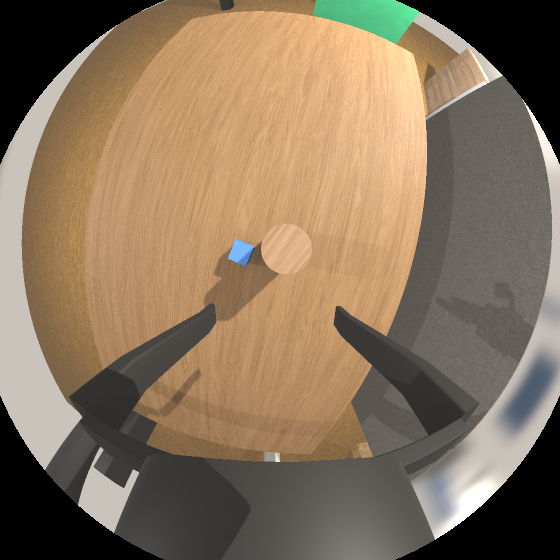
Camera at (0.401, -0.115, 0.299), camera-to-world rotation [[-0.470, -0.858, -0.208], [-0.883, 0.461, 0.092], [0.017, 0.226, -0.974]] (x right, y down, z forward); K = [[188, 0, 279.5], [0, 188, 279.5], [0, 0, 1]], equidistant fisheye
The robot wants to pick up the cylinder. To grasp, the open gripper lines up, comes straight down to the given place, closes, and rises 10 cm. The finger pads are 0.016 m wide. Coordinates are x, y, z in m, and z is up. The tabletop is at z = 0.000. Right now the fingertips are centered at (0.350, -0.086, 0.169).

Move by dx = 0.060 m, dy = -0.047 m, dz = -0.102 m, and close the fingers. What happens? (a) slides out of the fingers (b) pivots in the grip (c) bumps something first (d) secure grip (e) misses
a

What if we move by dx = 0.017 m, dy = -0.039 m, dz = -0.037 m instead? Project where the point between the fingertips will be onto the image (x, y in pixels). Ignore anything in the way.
(303, 264)

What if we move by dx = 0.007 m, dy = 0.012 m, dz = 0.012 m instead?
(255, 321)

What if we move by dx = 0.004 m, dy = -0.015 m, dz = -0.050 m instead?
(286, 285)

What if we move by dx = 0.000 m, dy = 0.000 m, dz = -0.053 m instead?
(275, 294)

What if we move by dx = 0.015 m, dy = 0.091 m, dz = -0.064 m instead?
(202, 315)

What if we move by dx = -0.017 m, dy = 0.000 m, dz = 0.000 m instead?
(285, 332)

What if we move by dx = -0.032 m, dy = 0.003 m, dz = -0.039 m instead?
(287, 327)

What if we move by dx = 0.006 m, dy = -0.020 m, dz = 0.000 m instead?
(294, 297)
